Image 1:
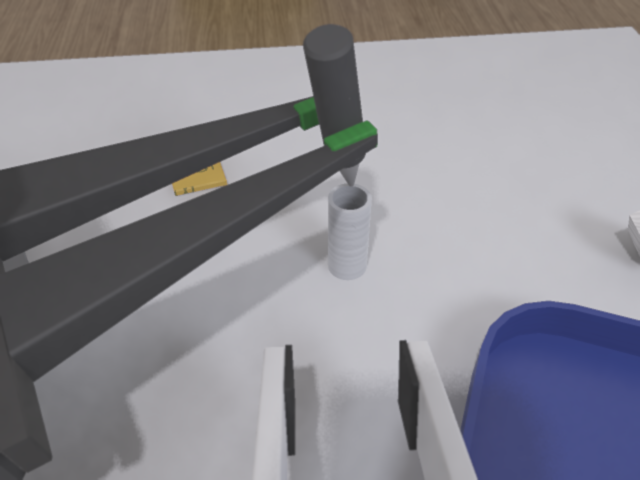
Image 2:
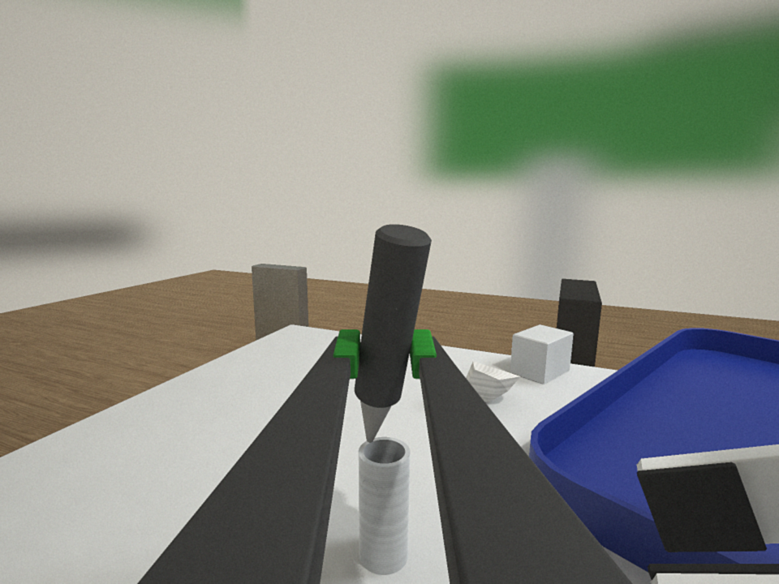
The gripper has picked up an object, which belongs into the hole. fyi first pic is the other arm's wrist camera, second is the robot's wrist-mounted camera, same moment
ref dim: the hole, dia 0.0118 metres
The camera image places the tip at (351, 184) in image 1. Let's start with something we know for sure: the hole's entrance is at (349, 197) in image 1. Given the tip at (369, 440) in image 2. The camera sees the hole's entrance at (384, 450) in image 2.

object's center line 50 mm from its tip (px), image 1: (333, 76)
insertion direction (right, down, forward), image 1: [0.01, 0.69, 0.73]
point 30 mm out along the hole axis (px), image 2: (384, 350)
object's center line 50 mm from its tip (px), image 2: (395, 283)
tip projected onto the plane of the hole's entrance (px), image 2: (369, 445)
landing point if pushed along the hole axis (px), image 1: (351, 187)
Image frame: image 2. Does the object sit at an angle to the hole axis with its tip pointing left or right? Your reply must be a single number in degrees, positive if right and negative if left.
-7
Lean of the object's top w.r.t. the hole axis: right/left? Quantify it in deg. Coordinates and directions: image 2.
right, 7 degrees
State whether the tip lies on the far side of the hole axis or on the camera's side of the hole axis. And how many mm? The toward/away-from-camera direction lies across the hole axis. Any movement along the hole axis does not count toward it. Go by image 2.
far side, 3 mm
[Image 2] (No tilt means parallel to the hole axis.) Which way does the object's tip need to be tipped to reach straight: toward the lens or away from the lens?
Toward the lens, by 13°.
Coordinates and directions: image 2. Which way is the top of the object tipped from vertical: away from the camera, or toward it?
toward
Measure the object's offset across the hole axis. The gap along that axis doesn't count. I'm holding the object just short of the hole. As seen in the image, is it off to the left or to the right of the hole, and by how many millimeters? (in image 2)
To the left, 4 mm
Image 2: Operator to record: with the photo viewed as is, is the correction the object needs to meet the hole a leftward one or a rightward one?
Rightward
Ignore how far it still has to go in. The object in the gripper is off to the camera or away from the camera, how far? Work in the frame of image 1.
Away from the camera, 5 mm.
